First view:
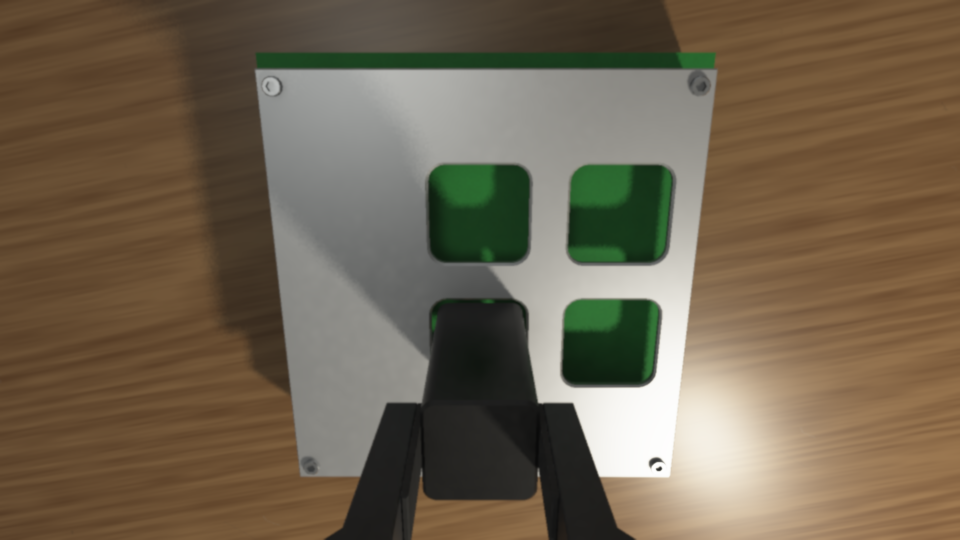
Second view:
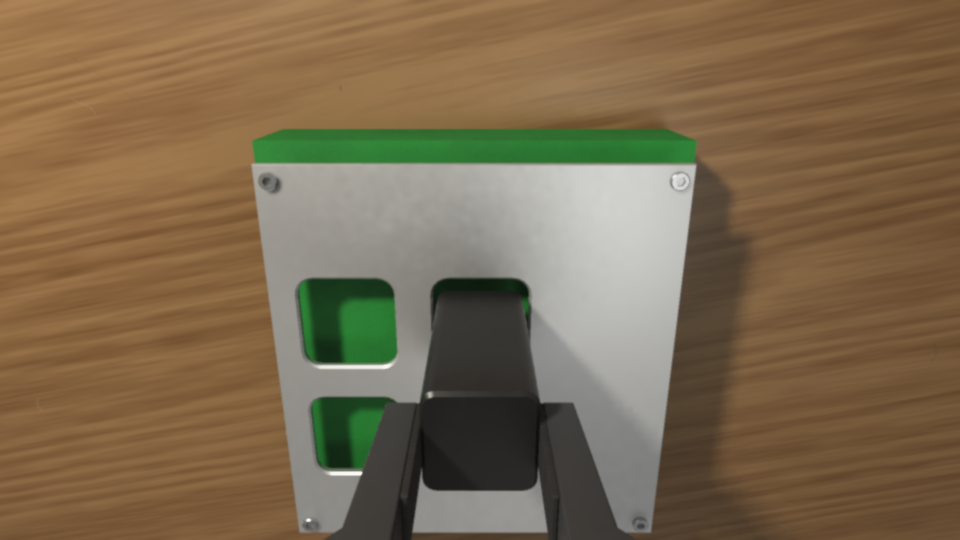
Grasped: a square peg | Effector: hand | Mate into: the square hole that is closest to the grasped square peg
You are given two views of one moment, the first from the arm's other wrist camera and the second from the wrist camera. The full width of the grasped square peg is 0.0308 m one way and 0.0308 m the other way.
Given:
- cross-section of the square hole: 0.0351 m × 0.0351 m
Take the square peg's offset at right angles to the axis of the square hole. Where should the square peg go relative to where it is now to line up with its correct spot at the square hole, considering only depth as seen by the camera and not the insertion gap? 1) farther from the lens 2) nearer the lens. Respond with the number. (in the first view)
1
